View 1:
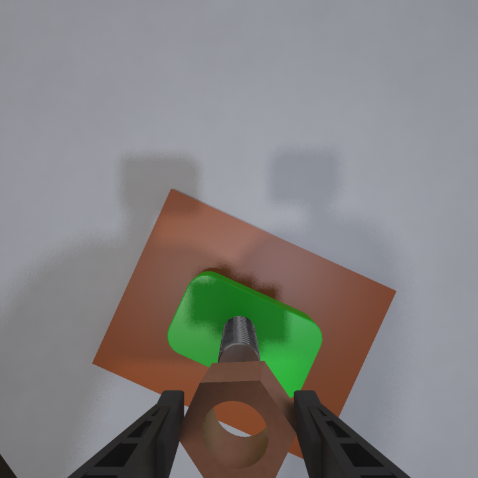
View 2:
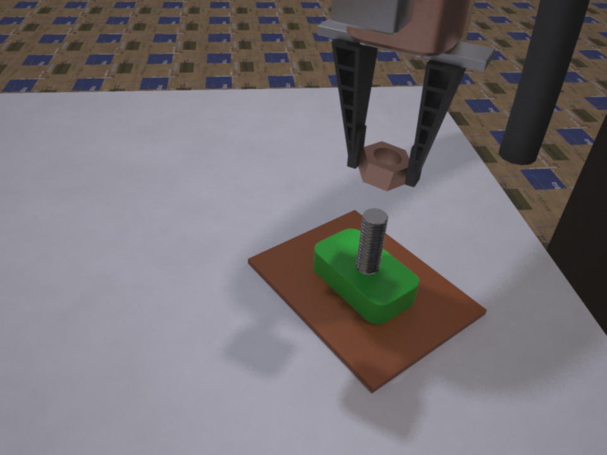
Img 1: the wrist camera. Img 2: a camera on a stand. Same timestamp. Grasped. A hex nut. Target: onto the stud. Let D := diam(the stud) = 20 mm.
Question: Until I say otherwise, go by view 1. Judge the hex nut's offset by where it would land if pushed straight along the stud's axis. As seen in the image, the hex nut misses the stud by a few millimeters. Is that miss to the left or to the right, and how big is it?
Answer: To the right, 1.2 mm
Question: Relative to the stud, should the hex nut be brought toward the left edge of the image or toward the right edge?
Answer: It should be brought toward the left edge.
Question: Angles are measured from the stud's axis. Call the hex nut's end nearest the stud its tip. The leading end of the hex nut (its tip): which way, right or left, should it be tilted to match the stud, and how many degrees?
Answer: Left, 9°
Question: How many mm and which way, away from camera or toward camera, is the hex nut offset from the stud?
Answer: 2.1 mm away from the camera.
